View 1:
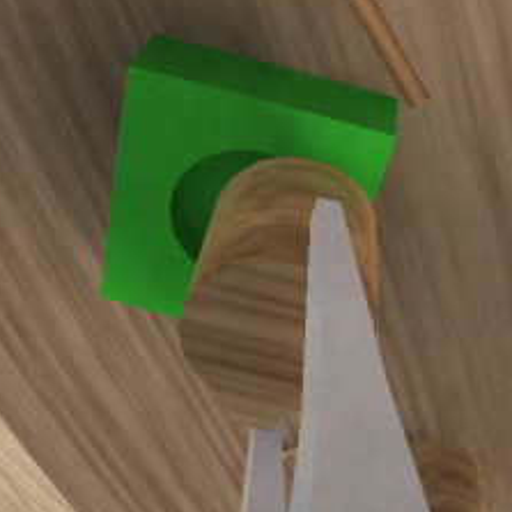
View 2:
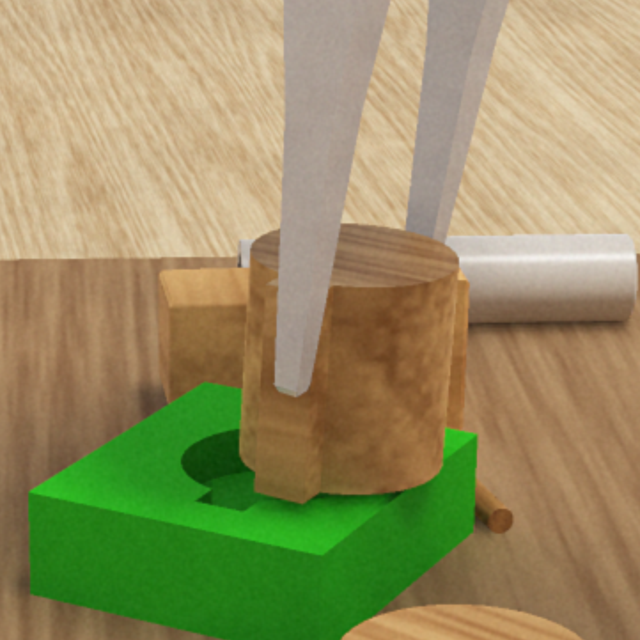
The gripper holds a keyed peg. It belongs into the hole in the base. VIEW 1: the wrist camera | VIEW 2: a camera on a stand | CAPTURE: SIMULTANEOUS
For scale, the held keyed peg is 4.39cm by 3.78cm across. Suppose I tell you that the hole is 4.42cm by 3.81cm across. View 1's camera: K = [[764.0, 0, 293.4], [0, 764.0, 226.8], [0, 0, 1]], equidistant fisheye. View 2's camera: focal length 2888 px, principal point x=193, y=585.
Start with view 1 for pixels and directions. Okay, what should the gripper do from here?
Swing the keyed peg's rear end 2 degrees left, pivoting on its leading end. Shift the keyed peg 10.6 mm left and 2.8 mm away from the camera. Then push it straight in.
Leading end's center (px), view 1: x=294, y=229
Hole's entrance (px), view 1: x=248, y=221
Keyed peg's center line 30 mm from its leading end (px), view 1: x=281, y=312
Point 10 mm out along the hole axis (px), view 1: x=240, y=246
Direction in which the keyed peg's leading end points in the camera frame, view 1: [0.08, -0.55, 0.83]
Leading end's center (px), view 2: x=340, y=455
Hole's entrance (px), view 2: x=282, y=461
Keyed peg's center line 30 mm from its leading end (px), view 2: x=351, y=302
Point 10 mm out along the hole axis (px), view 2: x=283, y=411
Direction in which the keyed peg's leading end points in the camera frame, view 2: [-0.04, 0.91, 0.41]
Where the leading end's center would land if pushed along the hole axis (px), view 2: x=340, y=467
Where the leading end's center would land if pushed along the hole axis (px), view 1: x=295, y=224
